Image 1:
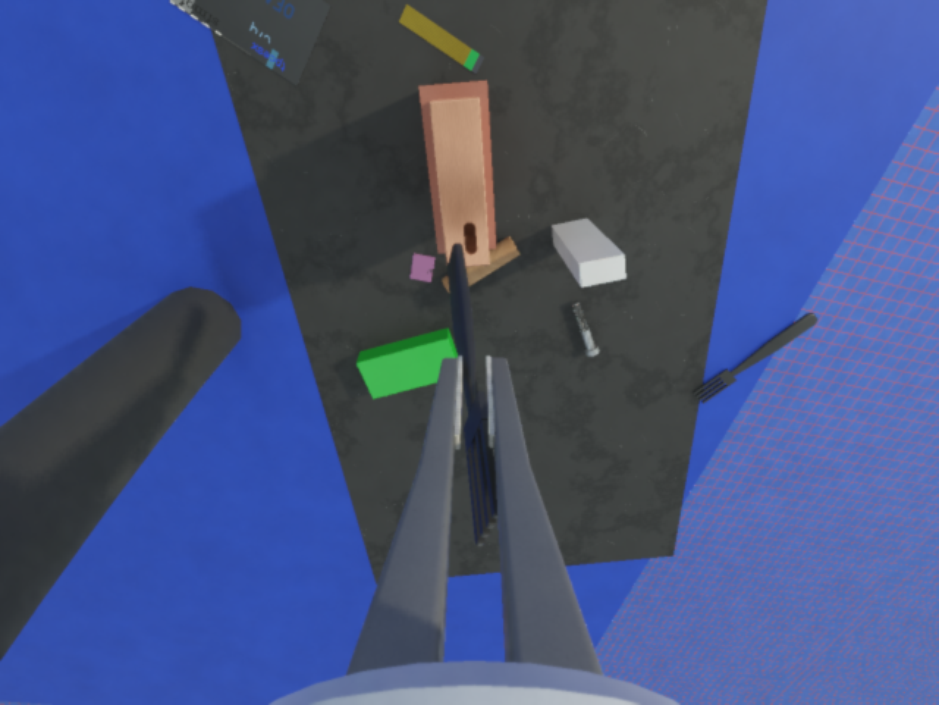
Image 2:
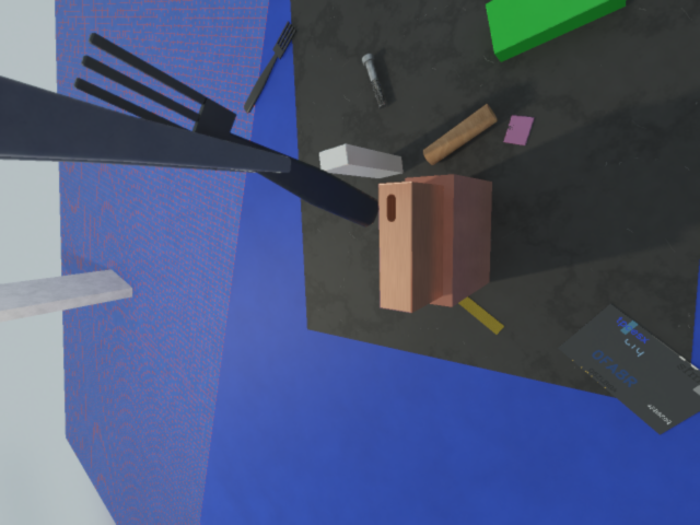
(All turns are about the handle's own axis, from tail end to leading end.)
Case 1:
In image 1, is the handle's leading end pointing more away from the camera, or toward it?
away
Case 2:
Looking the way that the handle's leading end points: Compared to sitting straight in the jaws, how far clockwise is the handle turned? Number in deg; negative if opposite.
14.2
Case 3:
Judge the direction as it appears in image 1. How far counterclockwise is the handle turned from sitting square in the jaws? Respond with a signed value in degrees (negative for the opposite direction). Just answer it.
-14.2
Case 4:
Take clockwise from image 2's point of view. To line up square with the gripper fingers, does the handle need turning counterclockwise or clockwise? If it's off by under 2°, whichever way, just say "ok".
counterclockwise
